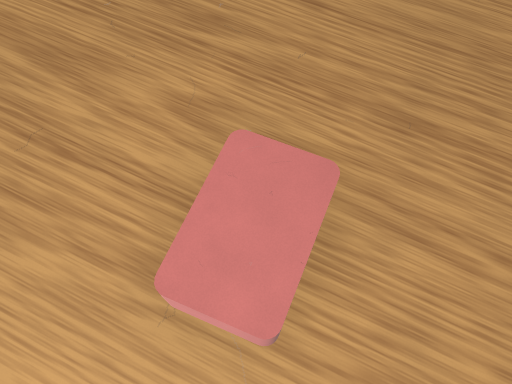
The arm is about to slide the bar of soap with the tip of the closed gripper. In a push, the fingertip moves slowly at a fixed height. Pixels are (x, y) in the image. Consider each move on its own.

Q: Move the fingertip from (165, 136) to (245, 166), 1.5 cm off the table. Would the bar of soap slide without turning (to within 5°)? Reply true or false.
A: false

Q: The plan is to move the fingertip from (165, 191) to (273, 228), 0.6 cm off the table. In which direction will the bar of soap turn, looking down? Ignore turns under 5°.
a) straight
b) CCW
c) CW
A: c

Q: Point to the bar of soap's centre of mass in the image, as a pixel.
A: (252, 232)

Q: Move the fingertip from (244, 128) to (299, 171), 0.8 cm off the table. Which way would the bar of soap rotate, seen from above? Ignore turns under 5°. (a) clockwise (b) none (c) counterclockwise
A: a

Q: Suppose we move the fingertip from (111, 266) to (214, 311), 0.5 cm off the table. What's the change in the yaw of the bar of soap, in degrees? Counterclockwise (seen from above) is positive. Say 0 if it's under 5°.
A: 37

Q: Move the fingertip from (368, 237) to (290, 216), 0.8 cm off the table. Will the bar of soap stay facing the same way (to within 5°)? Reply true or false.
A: false
